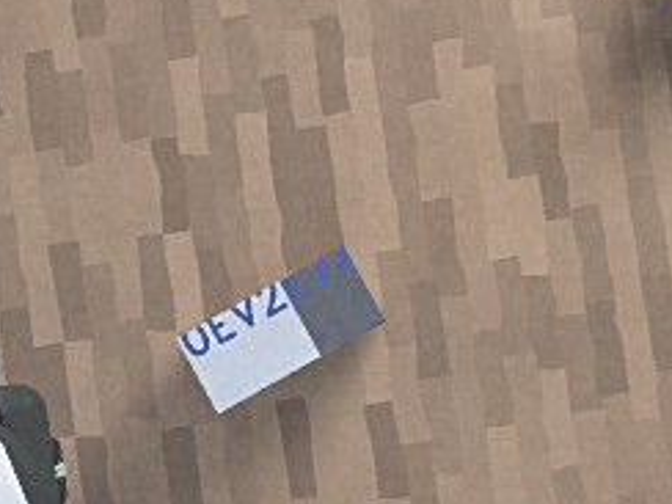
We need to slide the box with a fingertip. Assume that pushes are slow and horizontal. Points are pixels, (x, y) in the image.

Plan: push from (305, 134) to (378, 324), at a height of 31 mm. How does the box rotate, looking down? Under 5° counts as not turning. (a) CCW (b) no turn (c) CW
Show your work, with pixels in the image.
In the image, it goes mostly down.
The center of mass is at (284, 329).
The push's line passes right of the center of mass.
Pushing down, right of the center of mass, turns it clockwise.
Answer: c
